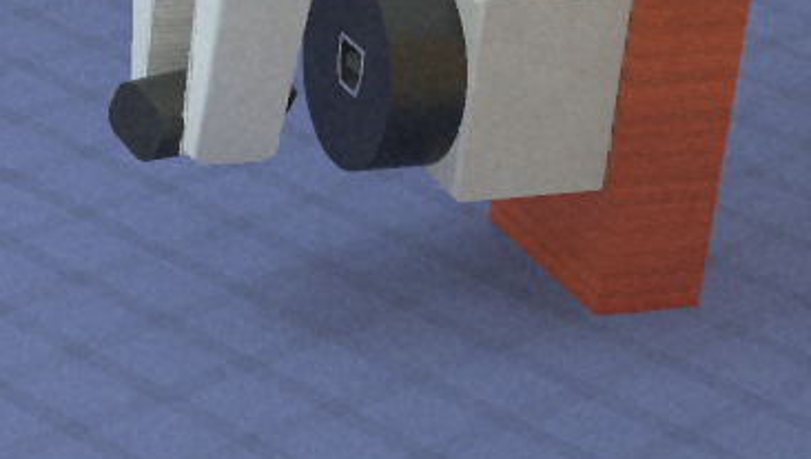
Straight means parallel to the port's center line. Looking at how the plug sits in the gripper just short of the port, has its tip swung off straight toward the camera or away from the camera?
Its tip has swung 20° away from the camera.
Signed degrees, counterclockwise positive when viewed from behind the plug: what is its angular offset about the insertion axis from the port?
-21
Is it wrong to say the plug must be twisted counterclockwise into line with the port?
No
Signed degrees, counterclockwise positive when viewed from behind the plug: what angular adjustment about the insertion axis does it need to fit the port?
+21
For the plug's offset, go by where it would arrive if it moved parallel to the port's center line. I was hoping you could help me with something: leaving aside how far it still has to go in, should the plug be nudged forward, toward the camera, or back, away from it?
forward
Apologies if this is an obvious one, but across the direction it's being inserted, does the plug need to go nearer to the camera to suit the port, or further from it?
nearer
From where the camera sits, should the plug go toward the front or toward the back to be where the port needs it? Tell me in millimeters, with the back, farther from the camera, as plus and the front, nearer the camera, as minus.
-1.4 mm
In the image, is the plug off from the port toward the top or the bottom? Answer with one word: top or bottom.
bottom
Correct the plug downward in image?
No
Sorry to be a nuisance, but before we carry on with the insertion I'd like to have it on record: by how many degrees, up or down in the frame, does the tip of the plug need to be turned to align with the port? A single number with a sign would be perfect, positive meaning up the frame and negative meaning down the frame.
-5°
